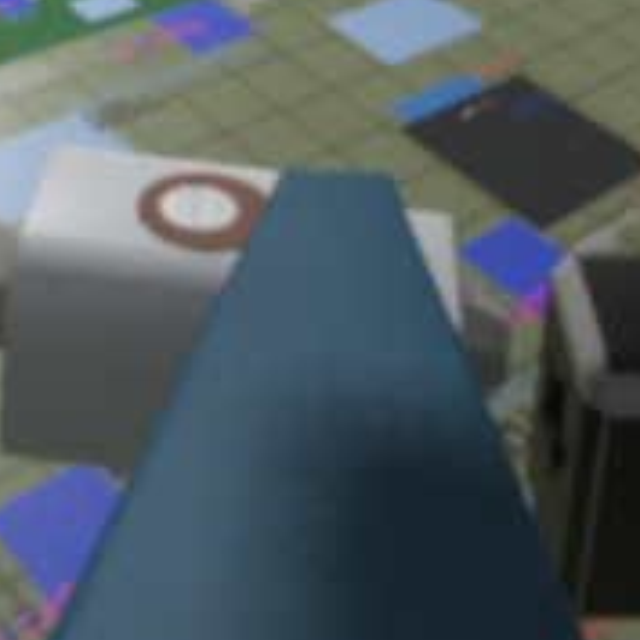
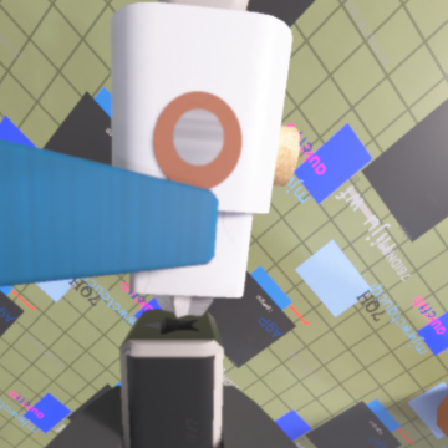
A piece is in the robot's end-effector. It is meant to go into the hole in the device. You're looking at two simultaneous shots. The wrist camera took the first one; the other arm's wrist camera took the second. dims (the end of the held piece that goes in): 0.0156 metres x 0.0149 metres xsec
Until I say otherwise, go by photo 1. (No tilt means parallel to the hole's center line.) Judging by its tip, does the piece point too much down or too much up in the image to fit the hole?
down
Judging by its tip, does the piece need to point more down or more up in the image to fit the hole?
up
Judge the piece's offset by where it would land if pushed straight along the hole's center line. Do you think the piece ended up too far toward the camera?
Yes
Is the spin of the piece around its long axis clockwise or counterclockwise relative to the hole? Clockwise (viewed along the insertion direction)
Counterclockwise
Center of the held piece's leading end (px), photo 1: (503, 352)
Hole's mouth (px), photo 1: (554, 420)
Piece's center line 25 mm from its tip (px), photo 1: (289, 326)
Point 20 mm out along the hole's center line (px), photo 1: (383, 419)
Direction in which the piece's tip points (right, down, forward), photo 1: [0.99, 0.12, -0.01]
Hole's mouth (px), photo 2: (173, 325)
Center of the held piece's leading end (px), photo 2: (183, 310)
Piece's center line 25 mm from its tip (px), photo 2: (189, 208)
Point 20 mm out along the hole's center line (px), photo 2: (172, 254)
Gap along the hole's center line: 6.2 mm
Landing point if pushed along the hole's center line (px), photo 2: (183, 333)
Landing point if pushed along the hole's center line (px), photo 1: (556, 353)
